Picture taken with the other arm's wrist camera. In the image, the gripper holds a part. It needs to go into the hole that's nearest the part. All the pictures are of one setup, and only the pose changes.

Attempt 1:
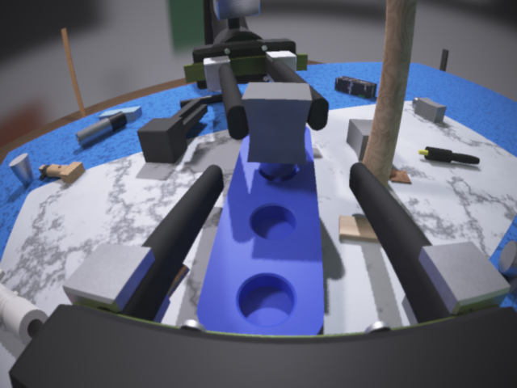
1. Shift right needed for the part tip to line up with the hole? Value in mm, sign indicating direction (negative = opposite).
0.2

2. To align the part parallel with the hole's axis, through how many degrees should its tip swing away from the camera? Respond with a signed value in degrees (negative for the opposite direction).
0

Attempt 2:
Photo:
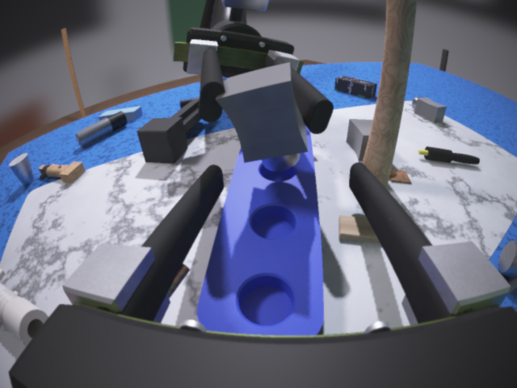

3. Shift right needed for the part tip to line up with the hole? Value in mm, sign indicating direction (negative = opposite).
-2.0

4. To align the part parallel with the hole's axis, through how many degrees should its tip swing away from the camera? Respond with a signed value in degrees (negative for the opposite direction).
-4

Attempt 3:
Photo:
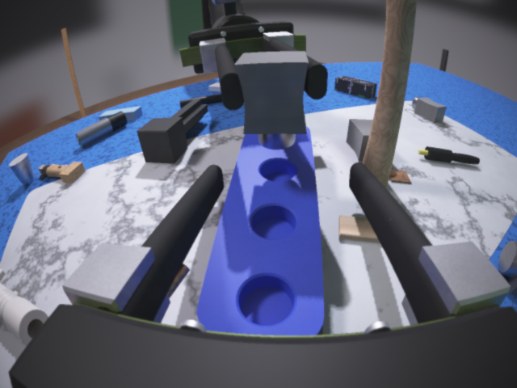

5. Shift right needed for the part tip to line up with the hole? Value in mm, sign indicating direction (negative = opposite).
0.7

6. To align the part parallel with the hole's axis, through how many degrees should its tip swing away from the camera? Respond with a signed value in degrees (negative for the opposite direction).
-1

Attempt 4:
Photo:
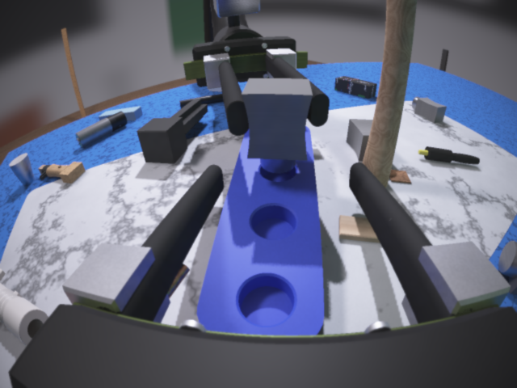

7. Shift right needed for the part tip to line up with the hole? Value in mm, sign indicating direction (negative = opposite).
0.0

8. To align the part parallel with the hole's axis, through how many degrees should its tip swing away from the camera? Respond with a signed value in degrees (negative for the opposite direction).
0

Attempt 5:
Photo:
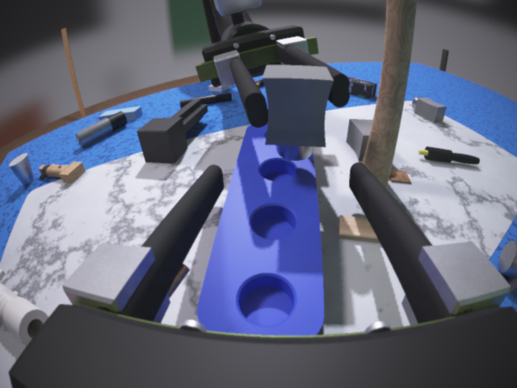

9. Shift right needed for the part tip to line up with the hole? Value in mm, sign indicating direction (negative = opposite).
-9.5

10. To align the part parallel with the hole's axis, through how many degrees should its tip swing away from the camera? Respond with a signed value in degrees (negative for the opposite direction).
0

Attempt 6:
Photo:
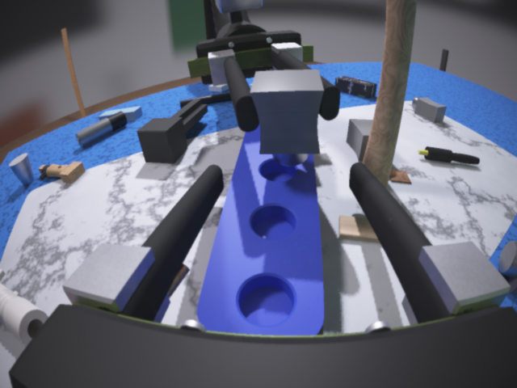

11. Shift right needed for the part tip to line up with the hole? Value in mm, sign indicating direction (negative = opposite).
-7.1

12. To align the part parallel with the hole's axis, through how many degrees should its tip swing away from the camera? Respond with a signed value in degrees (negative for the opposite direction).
-7

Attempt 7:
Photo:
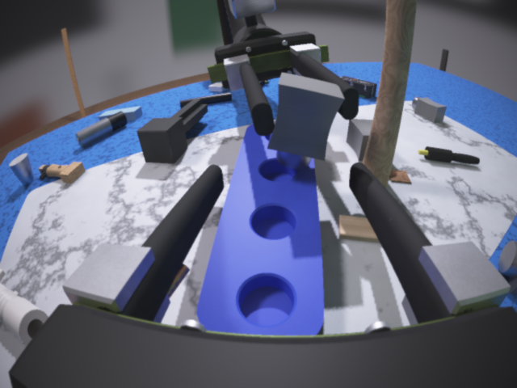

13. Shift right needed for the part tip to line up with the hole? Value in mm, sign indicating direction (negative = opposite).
-8.8

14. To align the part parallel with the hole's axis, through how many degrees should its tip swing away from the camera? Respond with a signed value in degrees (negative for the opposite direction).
2
